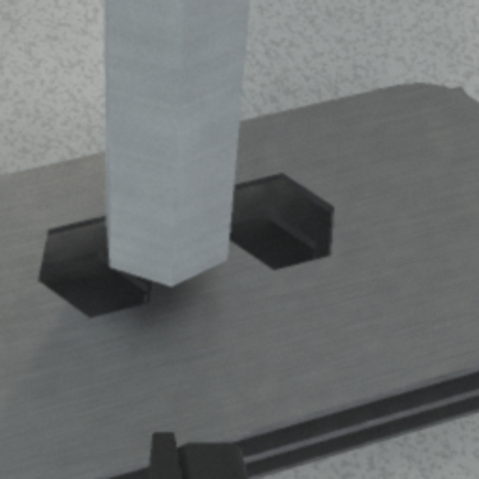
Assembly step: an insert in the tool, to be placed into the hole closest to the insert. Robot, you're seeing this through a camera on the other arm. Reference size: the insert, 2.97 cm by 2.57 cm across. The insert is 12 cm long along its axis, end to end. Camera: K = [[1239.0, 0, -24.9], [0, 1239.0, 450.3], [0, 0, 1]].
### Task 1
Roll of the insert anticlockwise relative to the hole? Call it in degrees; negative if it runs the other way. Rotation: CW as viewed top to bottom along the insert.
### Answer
10

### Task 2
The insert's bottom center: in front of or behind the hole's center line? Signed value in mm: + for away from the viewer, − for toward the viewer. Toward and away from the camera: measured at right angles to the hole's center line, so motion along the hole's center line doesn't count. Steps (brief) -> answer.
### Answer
Bottom at (165, 241), hole at (99, 265)
Gap along the axis ≈ 7.7 mm
Pushed straight in, it lands at (158, 262)
Its miss has a component of 18.9 px away from the viewer
Scale that way ≈ 3.47 px/mm
Offset = 18.9 / 3.47 = 5.4 mm
=> 5.4

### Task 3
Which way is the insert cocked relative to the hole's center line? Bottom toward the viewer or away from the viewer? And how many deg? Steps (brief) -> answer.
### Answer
Bottom at (165, 241)
50 mm back along its center line: (173, 43)
If it were straight, that would be at (218, 77)
The difference has a component of 26.9 px away from the viewer
At about 3.73 px/mm, that's 26.9 / 3.73 = 7.2 mm
Its top leans asin(7.2 / 50) = 8° that way, so its bottom points toward the viewer
=> Toward, 8°

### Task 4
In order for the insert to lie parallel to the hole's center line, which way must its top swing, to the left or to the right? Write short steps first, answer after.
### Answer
Bottom at (165, 241)
50 mm back along its center line: (173, 43)
If it were straight, that would be at (218, 77)
The difference has a component of 52.9 px to the left
At about 5.24 px/mm, that's 52.9 / 5.24 = 10.1 mm
Its top leans asin(10.1 / 50) = 12° that way, so its bottom points to the right
=> Right
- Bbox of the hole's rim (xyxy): [39, 216, 157, 316]
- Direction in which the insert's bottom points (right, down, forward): [0.09, 0.64, 0.77]
